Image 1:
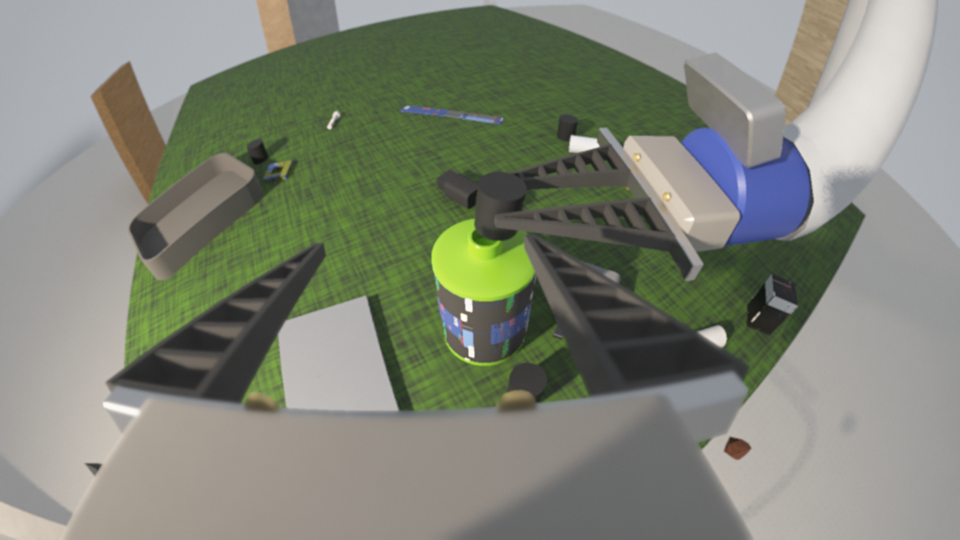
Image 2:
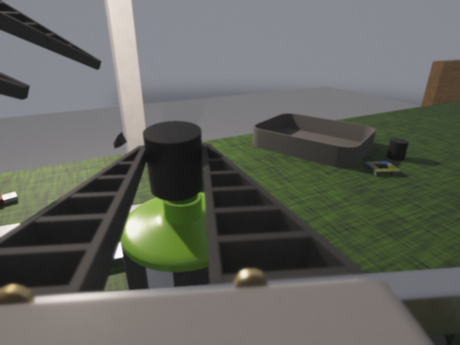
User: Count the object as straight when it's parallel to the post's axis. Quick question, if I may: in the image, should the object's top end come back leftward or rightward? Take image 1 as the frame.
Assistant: It should come back 5° leftward.

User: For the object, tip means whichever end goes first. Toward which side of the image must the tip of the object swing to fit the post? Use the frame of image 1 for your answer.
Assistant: Right

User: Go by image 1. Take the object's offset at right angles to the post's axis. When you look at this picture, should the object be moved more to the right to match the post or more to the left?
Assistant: left
